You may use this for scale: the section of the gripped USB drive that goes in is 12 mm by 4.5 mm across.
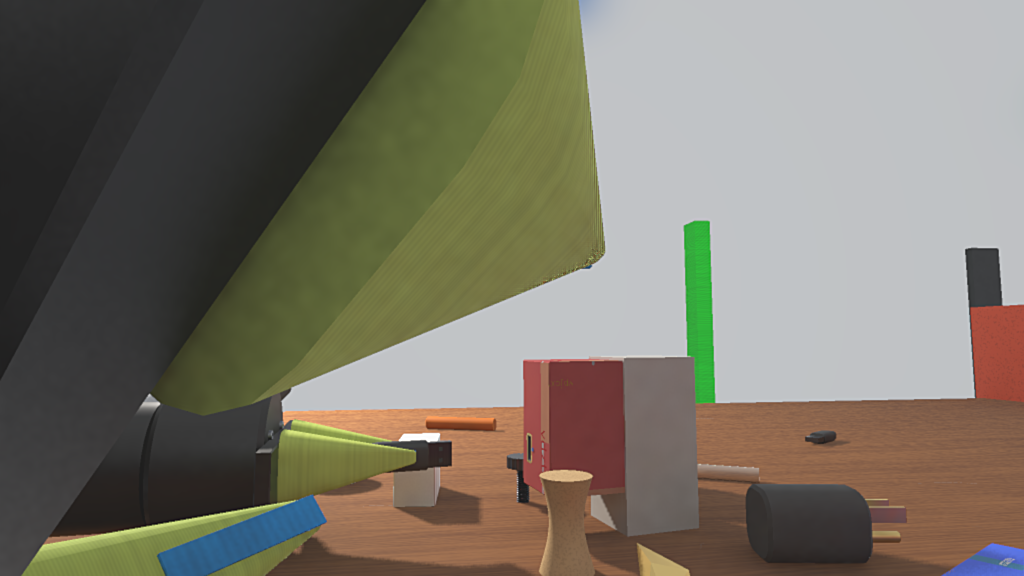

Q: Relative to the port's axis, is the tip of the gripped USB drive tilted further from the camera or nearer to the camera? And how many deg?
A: 0°

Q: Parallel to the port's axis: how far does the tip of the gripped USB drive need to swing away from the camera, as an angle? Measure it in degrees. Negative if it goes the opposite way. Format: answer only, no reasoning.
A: 0

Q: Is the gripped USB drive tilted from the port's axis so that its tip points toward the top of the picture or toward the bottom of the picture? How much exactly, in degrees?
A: 0°

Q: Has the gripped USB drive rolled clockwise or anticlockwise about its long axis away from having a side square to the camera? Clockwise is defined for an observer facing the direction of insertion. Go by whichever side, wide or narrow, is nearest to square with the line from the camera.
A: clockwise
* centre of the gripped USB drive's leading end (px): (451, 453)
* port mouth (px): (529, 447)
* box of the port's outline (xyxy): [527, 434, 531, 461]
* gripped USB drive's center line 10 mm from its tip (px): (430, 454)
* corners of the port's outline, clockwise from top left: (527, 434), (530, 436), (531, 461), (527, 459)
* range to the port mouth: 32.9 cm

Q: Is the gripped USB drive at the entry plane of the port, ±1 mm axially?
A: no
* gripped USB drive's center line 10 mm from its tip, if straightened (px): (430, 454)
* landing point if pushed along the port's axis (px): (529, 448)
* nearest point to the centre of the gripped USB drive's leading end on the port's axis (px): (451, 452)
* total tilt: 0°
